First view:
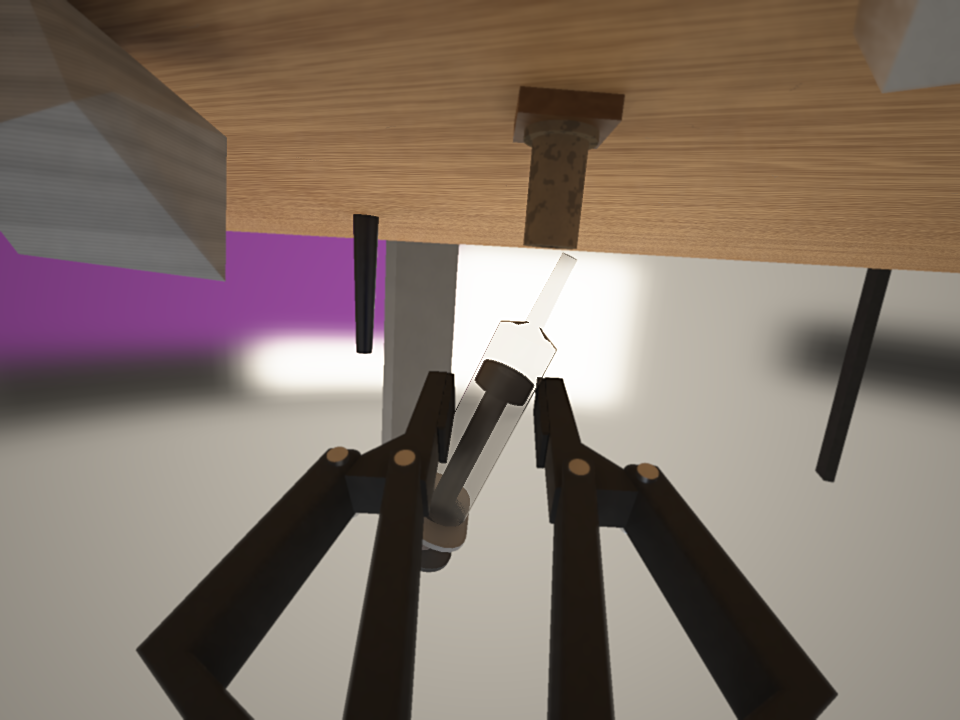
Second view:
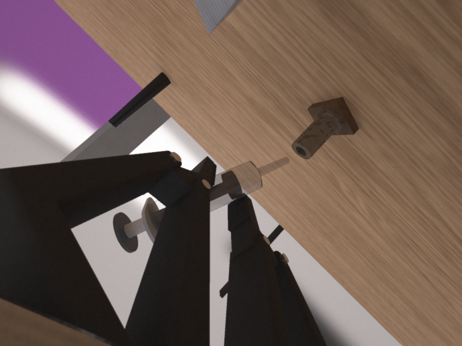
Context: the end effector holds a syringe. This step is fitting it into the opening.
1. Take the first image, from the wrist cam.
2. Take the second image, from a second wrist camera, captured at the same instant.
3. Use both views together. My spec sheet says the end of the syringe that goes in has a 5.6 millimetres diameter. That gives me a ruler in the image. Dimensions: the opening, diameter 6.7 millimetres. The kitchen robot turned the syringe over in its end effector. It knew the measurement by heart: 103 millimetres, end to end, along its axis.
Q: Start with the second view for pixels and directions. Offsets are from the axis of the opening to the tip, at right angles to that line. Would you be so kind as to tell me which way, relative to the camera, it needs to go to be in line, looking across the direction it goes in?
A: Toward the camera

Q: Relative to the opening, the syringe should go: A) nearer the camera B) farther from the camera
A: A

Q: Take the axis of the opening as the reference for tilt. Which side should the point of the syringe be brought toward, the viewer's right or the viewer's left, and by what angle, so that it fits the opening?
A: The viewer's left, 20.0°

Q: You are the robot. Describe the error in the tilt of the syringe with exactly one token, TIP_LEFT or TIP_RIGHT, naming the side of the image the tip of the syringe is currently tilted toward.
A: TIP_RIGHT

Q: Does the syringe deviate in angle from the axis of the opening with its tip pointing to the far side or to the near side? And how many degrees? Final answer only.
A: far side, 9.1°
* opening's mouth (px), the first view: (549, 246)
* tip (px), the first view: (570, 256)
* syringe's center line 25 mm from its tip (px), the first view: (527, 337)
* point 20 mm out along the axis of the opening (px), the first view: (541, 332)
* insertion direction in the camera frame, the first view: [0.07, -0.97, -0.22]
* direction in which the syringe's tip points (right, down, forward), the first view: [0.44, -0.87, -0.24]
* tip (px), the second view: (287, 159)
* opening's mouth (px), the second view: (300, 151)
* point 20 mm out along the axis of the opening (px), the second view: (276, 177)
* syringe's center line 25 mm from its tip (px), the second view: (253, 175)
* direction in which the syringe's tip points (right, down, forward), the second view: [0.90, -0.39, 0.21]
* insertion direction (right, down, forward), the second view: [0.70, -0.70, 0.13]
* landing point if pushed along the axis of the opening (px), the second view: (288, 158)
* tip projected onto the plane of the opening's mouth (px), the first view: (570, 252)
